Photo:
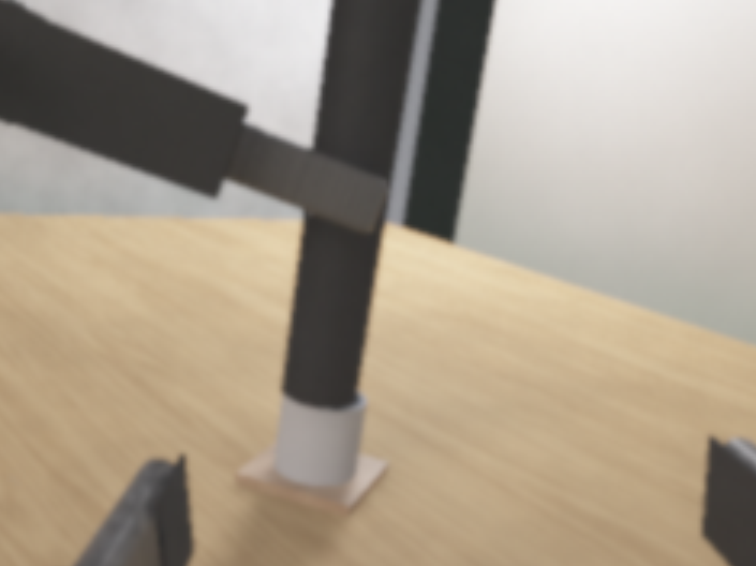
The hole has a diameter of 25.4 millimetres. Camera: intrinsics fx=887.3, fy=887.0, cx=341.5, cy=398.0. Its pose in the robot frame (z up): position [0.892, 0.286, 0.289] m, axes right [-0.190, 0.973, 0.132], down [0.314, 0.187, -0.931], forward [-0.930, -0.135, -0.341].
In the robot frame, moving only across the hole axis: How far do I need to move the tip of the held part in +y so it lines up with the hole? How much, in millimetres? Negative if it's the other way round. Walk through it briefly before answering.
Move right ≈ 2.1 mm, along [-0.17, 0.99, 0.00]
Move away from the camera ≈ 8.5 mm, along [-0.99, -0.17, 0.00]
y: 2.1 × 0.99 + 8.5 × -0.17 = 0.6 mm
Answer: 0.6
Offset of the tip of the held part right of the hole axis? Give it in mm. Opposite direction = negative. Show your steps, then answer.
Lower end at x=319, y=392, hole at x=325, y=395
Gap along the axis ≈ 3.6 mm
Pushed straight in, it lands at x=317, y=402
Its miss has a component of 6.3 px left
Scale that way ≈ 3.03 px/mm
Offset = 6.3 / 3.03 = 2.1 mm
Answer: -2.1
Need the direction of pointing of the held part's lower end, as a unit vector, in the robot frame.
[-0.04, -0.02, -1.00]
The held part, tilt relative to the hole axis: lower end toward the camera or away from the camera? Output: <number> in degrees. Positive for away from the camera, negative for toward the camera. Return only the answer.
3
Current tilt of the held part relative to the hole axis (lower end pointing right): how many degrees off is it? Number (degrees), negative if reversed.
-1
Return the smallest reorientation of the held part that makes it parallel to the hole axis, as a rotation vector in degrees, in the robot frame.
[1, -2, 0]
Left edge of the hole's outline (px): x=287, y=390
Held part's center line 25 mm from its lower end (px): x=329, y=319
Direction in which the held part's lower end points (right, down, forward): [-0.14, 0.91, 0.38]
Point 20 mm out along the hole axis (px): x=332, y=337
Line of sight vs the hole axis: 70°
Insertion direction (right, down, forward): [-0.13, 0.93, 0.34]
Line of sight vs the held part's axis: 68°
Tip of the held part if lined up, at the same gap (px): x=326, y=385
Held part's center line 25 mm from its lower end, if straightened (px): x=328, y=318
